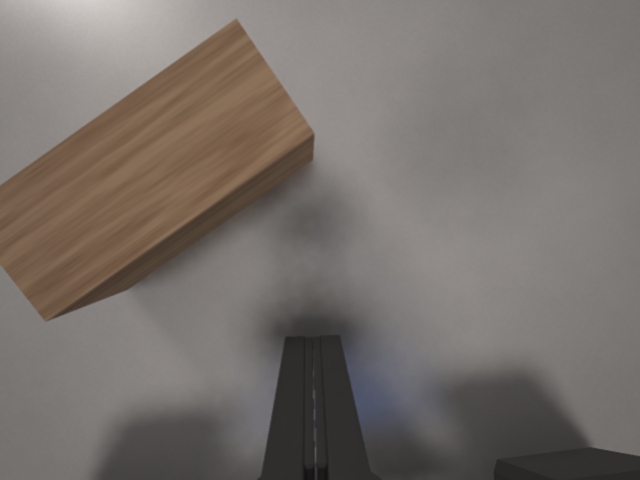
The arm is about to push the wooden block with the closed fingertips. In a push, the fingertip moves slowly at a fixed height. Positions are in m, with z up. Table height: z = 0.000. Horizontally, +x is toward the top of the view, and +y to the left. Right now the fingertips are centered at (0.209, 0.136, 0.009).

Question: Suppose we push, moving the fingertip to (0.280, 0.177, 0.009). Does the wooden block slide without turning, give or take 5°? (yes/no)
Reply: no

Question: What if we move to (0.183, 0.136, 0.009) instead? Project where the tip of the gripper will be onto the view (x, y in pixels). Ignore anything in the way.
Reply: (313, 441)

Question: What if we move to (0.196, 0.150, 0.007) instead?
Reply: (265, 394)

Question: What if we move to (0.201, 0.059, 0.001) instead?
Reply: (546, 366)

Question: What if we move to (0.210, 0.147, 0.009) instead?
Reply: (273, 354)
